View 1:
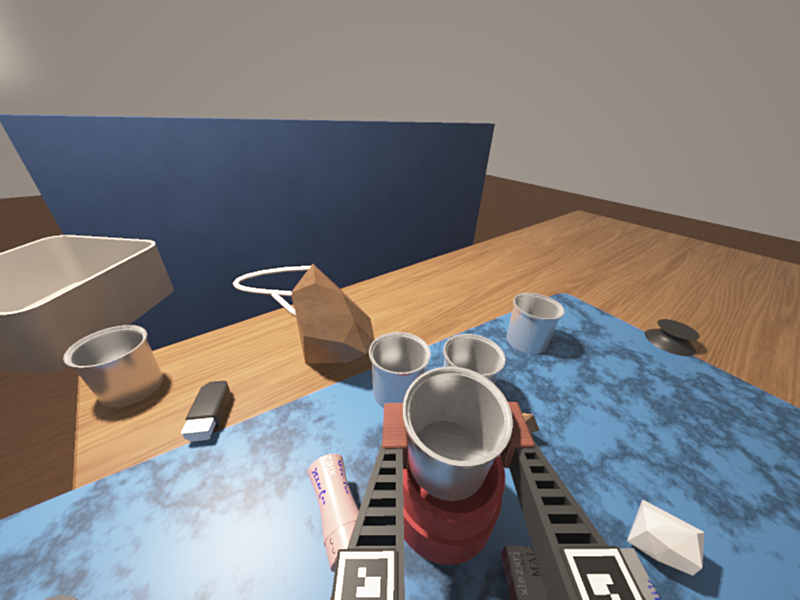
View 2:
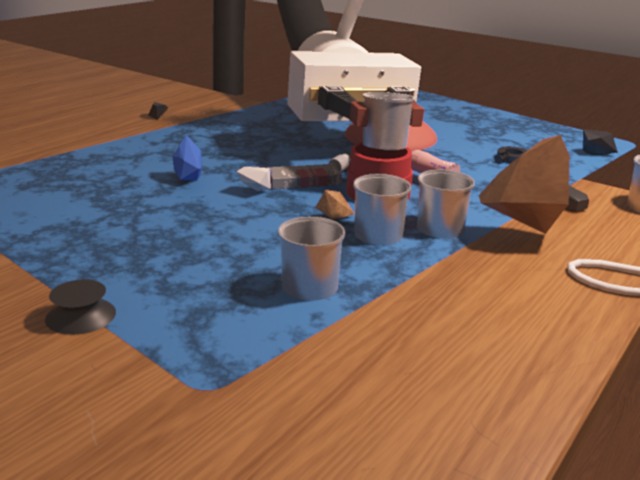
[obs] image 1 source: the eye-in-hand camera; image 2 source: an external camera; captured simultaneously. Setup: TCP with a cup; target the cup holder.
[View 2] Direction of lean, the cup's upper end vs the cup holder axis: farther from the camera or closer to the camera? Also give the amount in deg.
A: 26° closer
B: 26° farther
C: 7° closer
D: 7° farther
D
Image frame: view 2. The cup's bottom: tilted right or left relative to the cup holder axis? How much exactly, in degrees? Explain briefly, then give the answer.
Bottom at (384, 144)
30 mm back along its center line: (387, 108)
If it were straight, that would be at (387, 109)
The difference has a component of 0.2 px right
At about 1.23 px/mm, that's 0.2 / 1.23 = 0.2 mm
Its upper end leans asin(0.2 / 30) = 0° that way
Answer: 0°
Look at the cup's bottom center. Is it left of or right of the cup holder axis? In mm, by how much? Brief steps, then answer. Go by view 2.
Bottom at (384, 144), cup holder at (381, 150)
Gap along the axis ≈ 4.5 mm
Pushed straight in, it lands at (384, 149)
Its miss has a component of 2.8 px right
Scale that way ≈ 1.2 px/mm
Offset = 2.8 / 1.2 = 2.3 mm
Answer: right, 2.3 mm
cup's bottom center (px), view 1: (447, 456)
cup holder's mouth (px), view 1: (451, 461)
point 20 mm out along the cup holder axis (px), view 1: (457, 436)
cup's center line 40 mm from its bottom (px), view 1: (456, 410)
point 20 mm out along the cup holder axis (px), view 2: (383, 127)
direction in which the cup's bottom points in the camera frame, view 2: [-0.05, 0.94, 0.33]
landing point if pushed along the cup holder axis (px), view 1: (446, 462)
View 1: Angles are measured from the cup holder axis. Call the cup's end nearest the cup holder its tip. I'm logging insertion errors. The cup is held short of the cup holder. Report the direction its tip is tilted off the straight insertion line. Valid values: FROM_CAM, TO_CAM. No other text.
FROM_CAM
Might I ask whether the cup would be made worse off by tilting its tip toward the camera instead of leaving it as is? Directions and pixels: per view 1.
No
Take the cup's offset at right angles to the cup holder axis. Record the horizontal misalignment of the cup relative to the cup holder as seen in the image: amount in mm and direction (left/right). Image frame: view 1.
2.3 mm left
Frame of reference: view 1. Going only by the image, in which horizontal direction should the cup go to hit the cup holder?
Rightward
